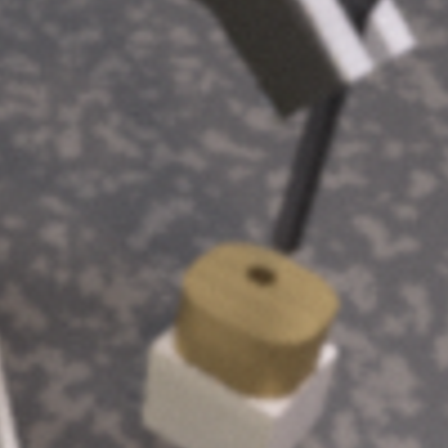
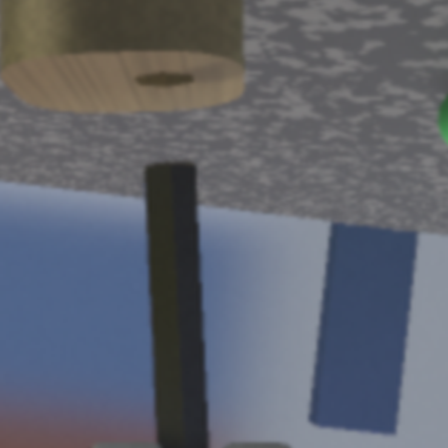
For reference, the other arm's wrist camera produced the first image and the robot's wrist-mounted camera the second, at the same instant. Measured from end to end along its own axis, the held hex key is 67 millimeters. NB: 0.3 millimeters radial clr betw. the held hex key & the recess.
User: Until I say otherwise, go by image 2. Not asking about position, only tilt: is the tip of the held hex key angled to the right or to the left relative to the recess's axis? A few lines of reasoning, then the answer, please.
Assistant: Tip at [169, 164]
30 mm back along its center line: [180, 402]
If it were straight, that would be at [172, 402]
The difference has a component of 8.0 px to the right
At about 7.96 px/mm, that's 8.0 / 7.96 = 1.0 mm
Its back end leans asin(1.0 / 30) = 2° that way, so its tip points to the left
Answer: left
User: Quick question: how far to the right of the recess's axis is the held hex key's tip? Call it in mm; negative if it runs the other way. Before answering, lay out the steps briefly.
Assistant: Tip at [169, 164], recess at [164, 79]
Gap along the axis ≈ 10.0 mm
Pushed straight in, it lands at [168, 86]
Its miss has a component of 3.9 px to the right
Scale that way ≈ 7.99 px/mm
Offset = 3.9 / 7.99 = 0.5 mm
Answer: 0.5
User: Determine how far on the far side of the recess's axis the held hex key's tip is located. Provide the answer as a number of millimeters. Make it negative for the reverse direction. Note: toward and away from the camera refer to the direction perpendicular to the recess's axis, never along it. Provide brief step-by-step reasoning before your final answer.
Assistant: Image 2: tip at [169, 164], recess at [164, 79]
Image 1: tip at [284, 247], recess at [261, 275]
Let g be the gap along the axis, d the offset away from image 2's camera, and s the offset to the right in image 2
s ≈ 0.5 mm
In image 2 it looks 10.6 mm out along the axis: 0.97 g + 0.23 d = 10.6
In image 1 it looks 3.3 mm across the axis (right is positive): 0.91 d + 0.41 s = 3.3
Solving: g = 10.1 mm, d = 3.4 mm
Answer: 3.4
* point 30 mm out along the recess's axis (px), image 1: [289, 167]
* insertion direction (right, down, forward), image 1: [-0.14, 0.80, 0.58]
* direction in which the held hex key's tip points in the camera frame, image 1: [-0.17, 0.81, 0.56]
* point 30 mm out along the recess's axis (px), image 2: [167, 323]
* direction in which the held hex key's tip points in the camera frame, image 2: [-0.05, -1.00, 0.02]
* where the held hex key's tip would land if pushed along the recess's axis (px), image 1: [275, 281]
